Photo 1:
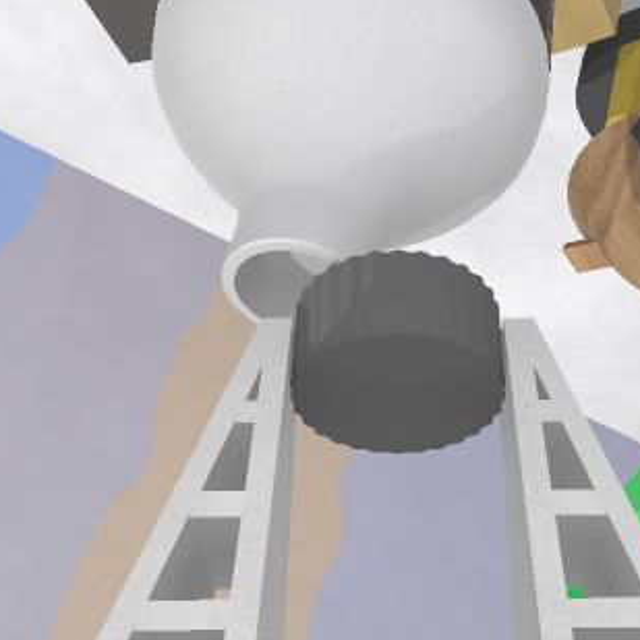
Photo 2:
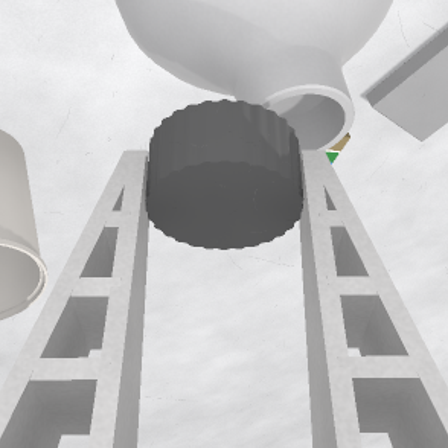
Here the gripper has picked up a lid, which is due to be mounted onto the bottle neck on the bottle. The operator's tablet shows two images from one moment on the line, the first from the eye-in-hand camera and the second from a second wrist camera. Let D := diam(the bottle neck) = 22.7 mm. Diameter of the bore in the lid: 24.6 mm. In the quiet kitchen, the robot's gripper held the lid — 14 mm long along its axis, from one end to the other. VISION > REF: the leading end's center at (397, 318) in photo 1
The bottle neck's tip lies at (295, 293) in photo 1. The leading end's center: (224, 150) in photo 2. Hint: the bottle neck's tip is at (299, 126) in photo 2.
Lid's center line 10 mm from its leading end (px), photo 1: (397, 375)
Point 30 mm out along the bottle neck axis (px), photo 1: (250, 470)
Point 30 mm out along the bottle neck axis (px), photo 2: (334, 256)
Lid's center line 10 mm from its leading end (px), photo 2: (224, 191)
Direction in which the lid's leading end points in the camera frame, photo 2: [-0.01, -0.79, 0.62]
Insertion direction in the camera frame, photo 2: [-0.14, -0.78, 0.61]
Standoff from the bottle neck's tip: 3.3 mm
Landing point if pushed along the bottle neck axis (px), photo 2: (222, 137)
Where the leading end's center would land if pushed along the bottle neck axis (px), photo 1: (400, 300)
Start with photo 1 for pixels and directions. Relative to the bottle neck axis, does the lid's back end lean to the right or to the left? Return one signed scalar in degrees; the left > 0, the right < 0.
-8
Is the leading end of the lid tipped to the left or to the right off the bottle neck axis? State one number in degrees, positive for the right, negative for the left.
-8
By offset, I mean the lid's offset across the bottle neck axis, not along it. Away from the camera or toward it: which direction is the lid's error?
Toward the camera.
